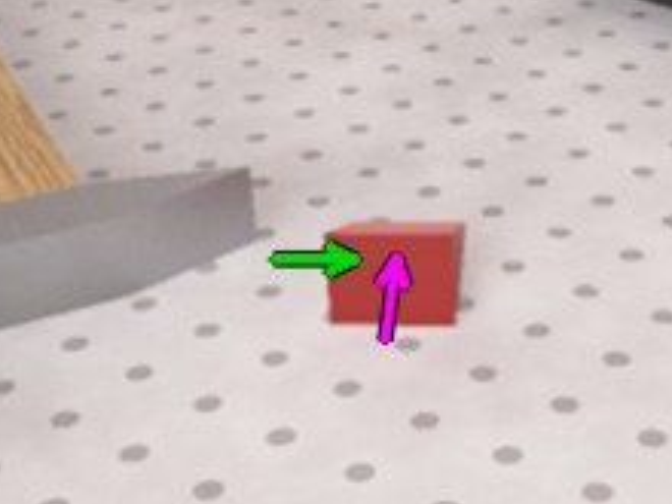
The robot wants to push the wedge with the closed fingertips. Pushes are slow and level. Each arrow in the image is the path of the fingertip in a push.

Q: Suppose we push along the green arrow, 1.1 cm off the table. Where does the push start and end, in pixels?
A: From (275, 259) to (354, 259)

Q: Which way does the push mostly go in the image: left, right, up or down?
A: right

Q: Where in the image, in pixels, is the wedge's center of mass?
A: (397, 259)

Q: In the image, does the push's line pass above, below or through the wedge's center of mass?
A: Through it

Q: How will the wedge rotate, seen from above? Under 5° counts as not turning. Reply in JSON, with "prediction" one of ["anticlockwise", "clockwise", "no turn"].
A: {"prediction": "no turn"}
